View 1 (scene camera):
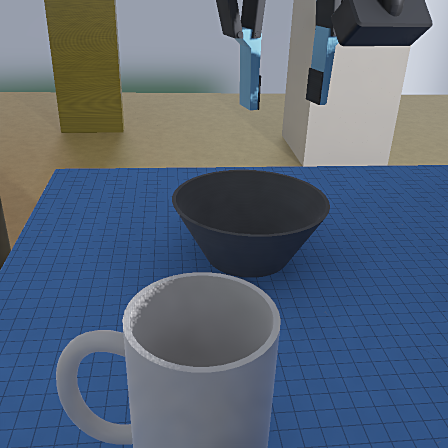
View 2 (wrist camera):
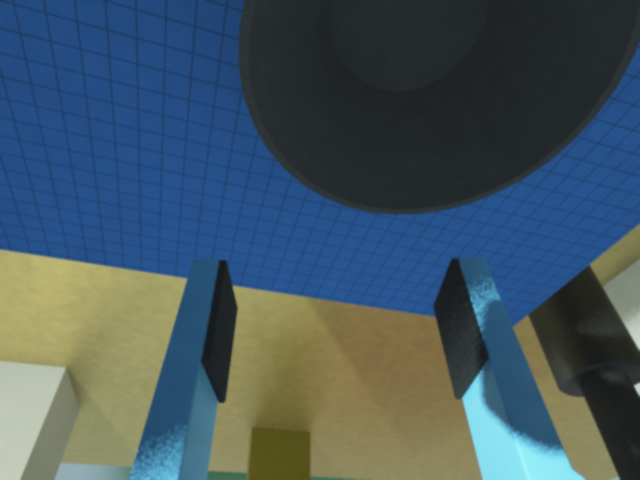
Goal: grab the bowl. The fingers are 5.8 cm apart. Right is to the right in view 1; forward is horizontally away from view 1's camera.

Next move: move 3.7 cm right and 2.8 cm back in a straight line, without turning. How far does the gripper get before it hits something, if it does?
All the way
